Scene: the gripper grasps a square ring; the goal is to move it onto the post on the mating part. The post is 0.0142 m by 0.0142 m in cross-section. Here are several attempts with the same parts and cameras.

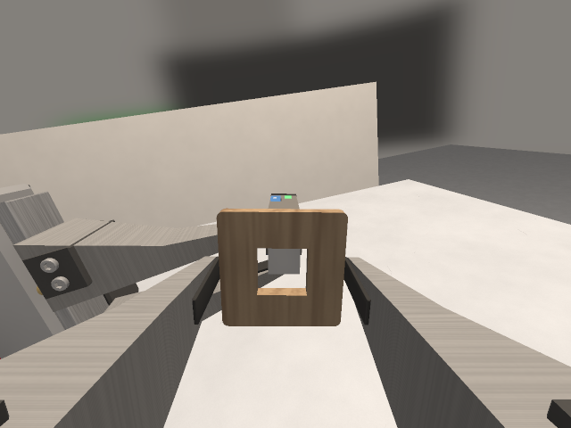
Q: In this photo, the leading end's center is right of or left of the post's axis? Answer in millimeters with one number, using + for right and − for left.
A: -1

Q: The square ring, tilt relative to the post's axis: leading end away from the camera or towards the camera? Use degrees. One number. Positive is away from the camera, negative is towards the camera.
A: 0

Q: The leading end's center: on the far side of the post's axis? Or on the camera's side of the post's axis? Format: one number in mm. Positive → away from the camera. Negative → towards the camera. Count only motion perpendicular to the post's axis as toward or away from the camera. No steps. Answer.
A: 1

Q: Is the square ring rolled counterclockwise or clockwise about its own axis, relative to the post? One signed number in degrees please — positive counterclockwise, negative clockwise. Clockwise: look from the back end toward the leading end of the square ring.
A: 0

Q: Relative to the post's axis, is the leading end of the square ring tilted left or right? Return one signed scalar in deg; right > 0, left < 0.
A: 0
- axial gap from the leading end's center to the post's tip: 4 mm

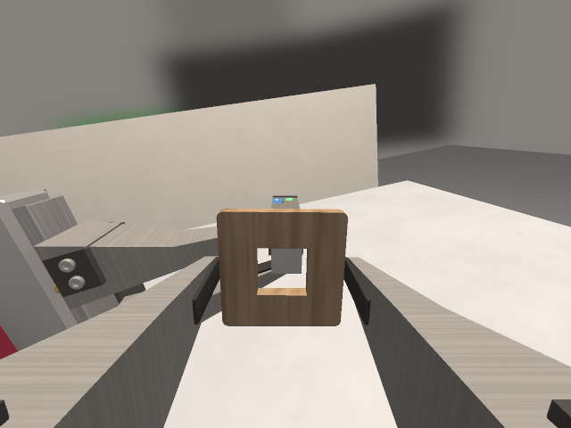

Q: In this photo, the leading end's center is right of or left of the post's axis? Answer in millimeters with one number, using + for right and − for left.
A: -2

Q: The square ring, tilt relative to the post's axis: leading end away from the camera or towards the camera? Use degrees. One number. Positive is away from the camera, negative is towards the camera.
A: 0

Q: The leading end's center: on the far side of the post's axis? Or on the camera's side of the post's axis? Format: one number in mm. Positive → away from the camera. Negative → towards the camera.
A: -2

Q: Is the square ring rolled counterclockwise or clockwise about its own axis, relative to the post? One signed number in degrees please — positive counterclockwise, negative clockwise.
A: 0

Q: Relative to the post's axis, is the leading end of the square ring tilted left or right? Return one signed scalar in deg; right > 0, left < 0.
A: 0
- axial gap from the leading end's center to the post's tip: 10 mm

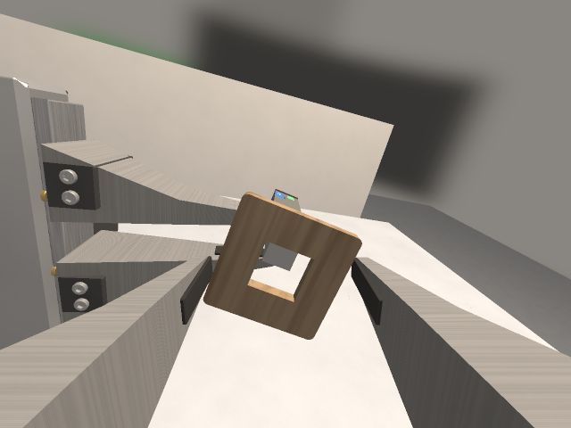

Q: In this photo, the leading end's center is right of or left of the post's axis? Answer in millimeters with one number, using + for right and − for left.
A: 0

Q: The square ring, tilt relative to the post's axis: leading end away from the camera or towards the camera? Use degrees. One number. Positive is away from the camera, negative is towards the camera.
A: 0

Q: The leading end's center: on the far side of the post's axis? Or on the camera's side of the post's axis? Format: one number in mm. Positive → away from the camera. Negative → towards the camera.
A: 1

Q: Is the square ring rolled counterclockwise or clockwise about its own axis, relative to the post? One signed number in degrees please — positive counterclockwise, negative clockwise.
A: 0

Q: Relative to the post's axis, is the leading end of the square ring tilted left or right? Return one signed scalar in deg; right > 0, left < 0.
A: 0
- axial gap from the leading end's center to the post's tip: 12 mm

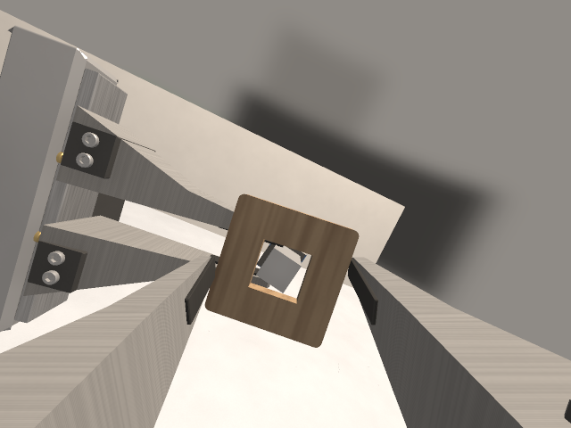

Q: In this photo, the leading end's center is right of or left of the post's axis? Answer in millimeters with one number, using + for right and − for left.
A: 1

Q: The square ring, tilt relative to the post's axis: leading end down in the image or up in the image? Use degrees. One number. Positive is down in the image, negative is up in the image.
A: -3

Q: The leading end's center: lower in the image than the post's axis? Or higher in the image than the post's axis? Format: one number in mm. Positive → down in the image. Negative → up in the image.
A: -2

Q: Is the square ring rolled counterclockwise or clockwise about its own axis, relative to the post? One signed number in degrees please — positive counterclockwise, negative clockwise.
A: 15

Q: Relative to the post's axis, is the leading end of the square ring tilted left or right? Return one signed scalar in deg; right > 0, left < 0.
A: 1

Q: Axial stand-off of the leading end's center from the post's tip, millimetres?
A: Unclear when looking along the axis: roughly 0 to 9 mm. A look from the side would help.

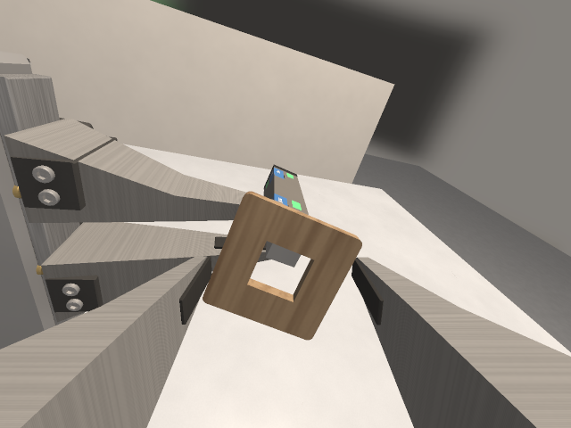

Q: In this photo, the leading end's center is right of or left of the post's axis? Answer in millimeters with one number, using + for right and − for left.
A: -3

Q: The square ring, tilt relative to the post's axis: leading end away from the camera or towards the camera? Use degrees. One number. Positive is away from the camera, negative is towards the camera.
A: 9

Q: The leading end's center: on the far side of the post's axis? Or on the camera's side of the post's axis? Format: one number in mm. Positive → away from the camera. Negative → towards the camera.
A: 4

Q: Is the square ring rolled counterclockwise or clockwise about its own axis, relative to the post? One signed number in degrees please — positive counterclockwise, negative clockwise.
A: 1

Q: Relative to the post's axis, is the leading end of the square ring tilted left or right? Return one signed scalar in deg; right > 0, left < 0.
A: 1
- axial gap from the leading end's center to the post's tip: 7 mm

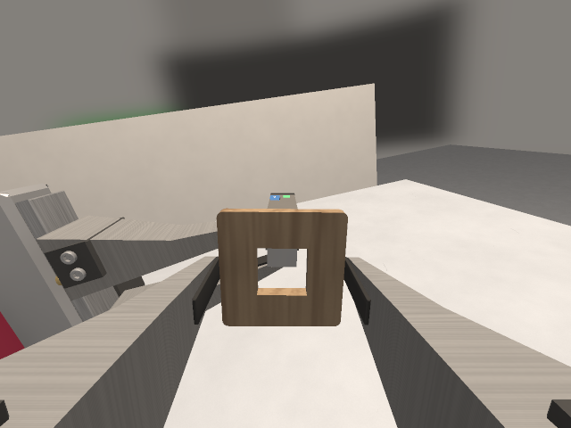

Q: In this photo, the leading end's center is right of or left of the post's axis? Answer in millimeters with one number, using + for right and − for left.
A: 0

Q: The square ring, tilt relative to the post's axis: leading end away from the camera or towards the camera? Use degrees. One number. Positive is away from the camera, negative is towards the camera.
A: 0

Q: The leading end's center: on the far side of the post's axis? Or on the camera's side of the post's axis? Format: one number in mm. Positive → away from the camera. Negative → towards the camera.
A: 0

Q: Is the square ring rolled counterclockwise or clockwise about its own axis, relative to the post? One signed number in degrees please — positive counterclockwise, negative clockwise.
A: 0

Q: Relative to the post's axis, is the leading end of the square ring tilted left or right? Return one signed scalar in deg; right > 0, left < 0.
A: 0
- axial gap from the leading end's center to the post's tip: 14 mm

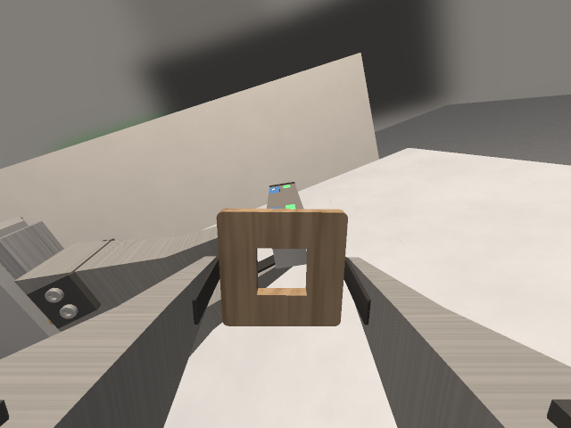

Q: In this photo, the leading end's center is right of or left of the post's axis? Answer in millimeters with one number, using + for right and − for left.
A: -4

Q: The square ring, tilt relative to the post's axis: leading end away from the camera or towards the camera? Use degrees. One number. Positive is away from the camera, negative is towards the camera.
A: 2

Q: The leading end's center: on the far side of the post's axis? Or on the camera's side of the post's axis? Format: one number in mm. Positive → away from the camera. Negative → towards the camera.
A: 6

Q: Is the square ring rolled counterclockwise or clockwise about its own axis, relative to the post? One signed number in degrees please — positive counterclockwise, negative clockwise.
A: -9

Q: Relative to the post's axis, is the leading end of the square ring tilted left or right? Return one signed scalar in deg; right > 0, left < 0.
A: 1
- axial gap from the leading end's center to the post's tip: 2 mm
